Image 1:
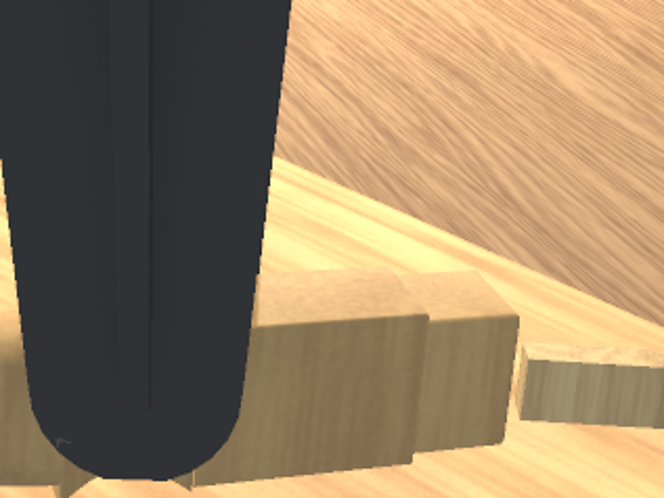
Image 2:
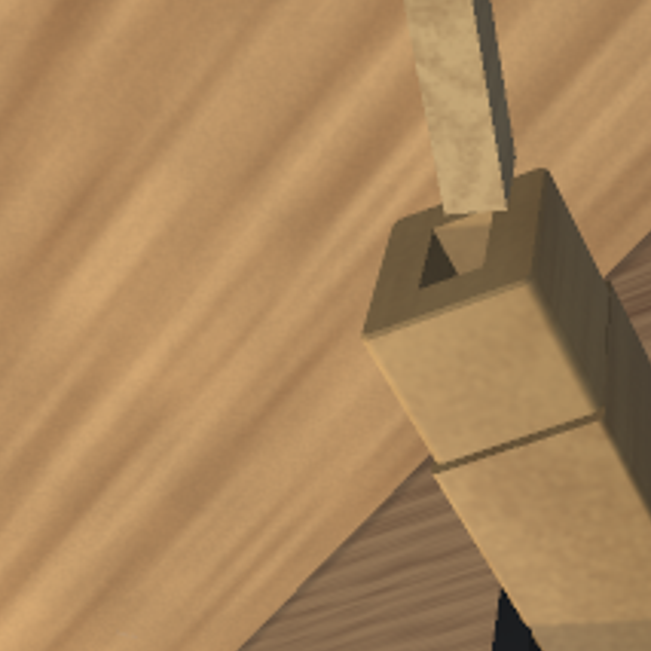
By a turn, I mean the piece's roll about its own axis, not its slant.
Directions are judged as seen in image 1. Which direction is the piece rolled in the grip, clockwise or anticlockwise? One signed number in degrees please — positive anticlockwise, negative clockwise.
0

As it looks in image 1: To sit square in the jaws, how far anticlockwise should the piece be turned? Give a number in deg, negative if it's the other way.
0

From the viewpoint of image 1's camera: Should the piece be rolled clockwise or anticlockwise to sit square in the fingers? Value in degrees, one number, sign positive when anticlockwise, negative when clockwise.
0
